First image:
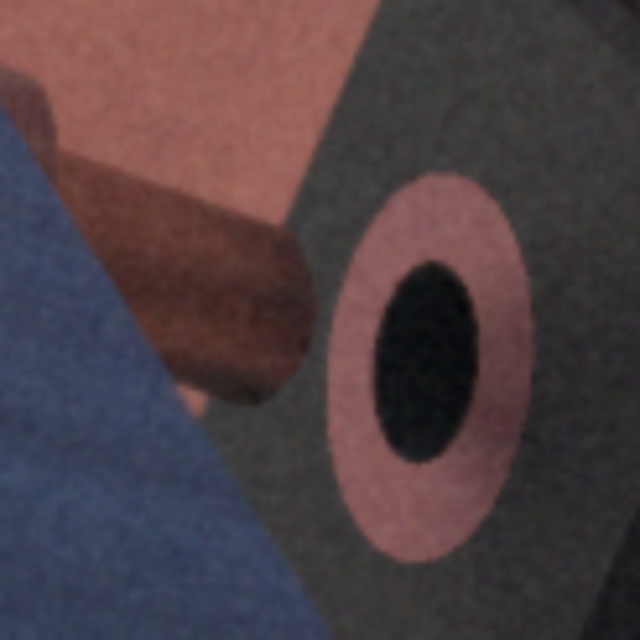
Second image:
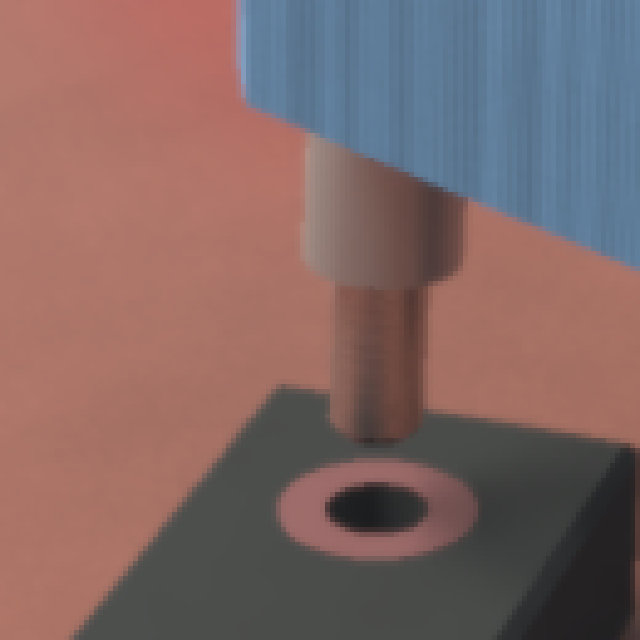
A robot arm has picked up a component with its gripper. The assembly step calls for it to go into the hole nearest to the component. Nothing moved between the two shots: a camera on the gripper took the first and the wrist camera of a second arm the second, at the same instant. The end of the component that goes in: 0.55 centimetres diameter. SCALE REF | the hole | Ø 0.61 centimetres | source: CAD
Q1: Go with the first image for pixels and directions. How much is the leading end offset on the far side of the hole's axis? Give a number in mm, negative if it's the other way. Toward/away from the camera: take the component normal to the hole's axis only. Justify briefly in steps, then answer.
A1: The first image: leading end at (281, 322), hole at (425, 361)
The second image: leading end at (375, 431), hole at (377, 509)
Let g be the gap along the axis, d the offset away from the first image's camera, and s the offset downward in the first image
s ≈ 0.1 mm
In the first image it looks 4.5 mm out along the axis: 0.84 g + 0.54 d = 4.5
In the second image it looks -0.1 mm across the axis (right is positive): -0.99 d + 0.11 s = -0.1
Solving: g = 5.3 mm, d = 0.1 mm
Answer: +0.1
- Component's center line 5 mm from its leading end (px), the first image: (148, 275)
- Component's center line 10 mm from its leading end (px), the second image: (382, 272)
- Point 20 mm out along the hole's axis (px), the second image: (377, 198)
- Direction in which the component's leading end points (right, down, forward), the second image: [0.00, 0.86, 0.51]
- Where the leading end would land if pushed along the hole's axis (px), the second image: (375, 510)
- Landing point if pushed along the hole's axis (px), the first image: (423, 364)
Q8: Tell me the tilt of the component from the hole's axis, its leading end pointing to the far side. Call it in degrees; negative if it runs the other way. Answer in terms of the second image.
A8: -2
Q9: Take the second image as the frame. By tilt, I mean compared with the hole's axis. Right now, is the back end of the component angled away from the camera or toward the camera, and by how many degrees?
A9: Away from the camera, 2 degrees
